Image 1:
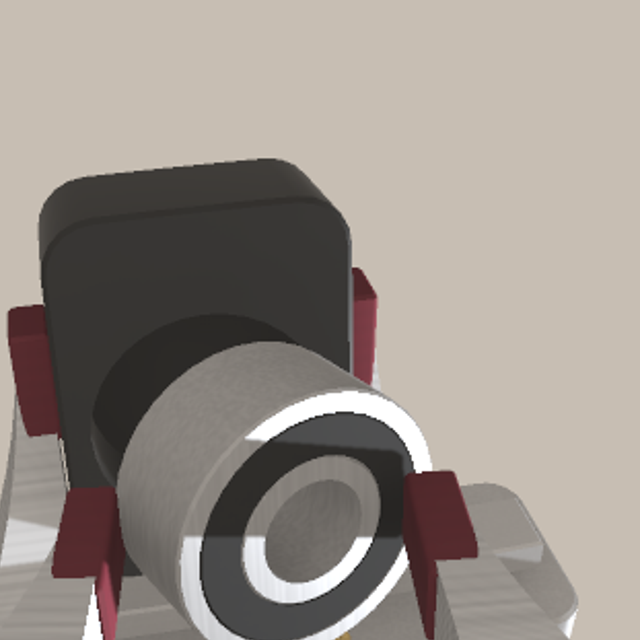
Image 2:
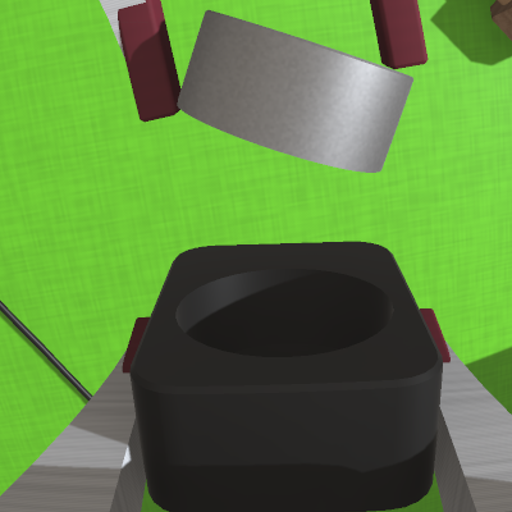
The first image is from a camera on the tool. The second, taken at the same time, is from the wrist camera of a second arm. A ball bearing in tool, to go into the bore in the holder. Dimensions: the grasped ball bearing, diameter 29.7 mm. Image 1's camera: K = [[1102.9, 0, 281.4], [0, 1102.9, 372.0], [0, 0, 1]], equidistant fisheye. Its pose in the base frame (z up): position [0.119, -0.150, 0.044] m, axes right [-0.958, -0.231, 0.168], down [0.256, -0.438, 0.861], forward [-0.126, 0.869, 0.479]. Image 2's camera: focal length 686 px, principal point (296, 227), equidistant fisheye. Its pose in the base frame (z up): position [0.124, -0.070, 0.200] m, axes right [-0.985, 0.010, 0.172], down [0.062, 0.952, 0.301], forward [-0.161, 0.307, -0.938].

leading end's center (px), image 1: (243, 474)
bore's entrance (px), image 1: (210, 424)
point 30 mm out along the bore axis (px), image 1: (258, 560)
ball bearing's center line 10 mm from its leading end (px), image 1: (295, 517)
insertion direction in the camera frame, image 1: [-0.22, -0.43, 0.88]
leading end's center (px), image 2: (280, 133)
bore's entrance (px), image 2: (284, 306)
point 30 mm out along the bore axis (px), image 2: (278, 88)
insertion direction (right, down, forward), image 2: [0.02, 0.96, 0.29]
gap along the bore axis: 0.0231 m
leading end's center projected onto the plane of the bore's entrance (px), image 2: (284, 289)
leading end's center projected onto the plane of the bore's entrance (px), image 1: (208, 380)

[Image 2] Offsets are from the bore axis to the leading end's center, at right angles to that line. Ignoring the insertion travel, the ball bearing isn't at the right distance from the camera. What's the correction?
Bring it closer to the camera.

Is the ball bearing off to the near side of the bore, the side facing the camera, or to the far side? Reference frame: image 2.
far

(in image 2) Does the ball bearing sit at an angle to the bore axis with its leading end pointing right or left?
left

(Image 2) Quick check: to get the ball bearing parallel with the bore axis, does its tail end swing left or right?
left
